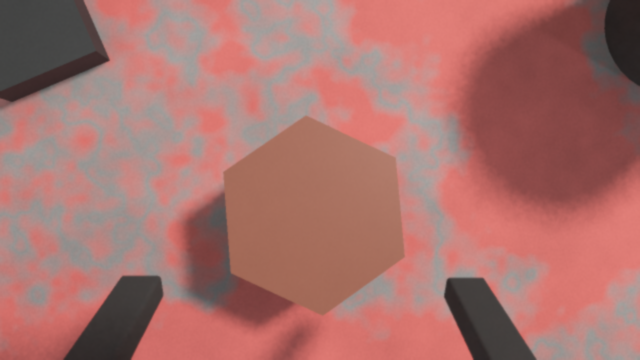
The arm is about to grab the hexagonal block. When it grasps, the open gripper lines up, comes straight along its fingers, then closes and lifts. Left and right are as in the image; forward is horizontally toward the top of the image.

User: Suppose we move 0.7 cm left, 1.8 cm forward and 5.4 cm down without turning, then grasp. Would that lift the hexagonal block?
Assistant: No.

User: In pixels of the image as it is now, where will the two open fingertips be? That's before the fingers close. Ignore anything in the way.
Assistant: [193, 210] and [379, 212]

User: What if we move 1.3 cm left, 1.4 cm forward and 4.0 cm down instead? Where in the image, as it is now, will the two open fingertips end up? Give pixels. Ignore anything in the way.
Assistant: [164, 221] and [370, 223]

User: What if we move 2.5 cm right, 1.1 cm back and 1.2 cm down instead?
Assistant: [265, 312] and [516, 313]
